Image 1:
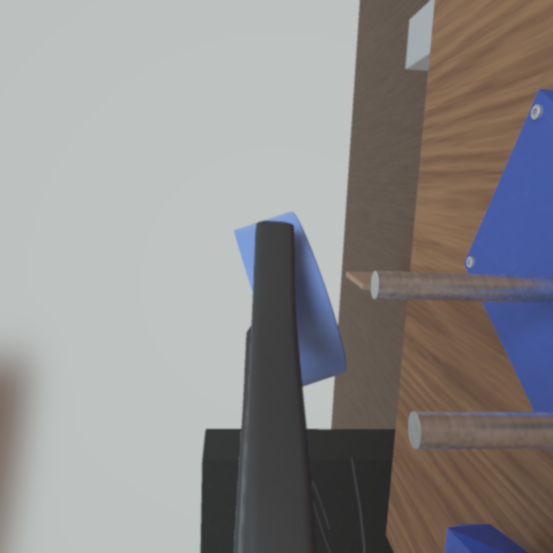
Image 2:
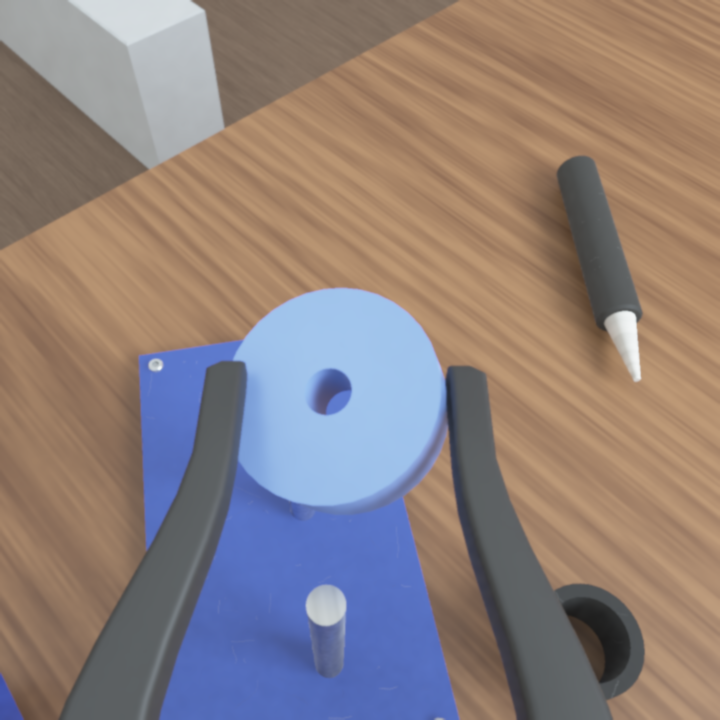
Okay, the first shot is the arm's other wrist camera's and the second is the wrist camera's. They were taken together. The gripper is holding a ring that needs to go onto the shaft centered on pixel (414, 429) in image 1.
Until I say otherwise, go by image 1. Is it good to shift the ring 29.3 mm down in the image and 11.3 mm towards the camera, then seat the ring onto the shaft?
No. Tilt the ring's back end 19.2° up in the image and 6.9° towards the camera, pivoting on its leading end. Then make that move, and slide it straight on.
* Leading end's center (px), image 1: (317, 291)
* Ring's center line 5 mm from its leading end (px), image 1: (297, 298)
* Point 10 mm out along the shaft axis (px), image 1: (366, 429)
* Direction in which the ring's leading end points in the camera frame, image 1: [0.95, -0.32, 0.02]
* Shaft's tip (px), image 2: (326, 604)
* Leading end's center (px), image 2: (347, 411)
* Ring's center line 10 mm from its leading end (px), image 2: (333, 397)
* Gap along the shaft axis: 18.0 mm
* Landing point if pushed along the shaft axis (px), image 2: (346, 453)
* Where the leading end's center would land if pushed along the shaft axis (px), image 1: (394, 293)
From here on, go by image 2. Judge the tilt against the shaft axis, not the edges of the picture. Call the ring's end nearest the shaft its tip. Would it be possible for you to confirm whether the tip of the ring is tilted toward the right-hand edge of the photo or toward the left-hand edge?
It is tilted toward the right-hand edge.
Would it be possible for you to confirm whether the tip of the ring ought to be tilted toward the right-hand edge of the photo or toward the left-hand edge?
It ought to be tilted toward the left-hand edge.
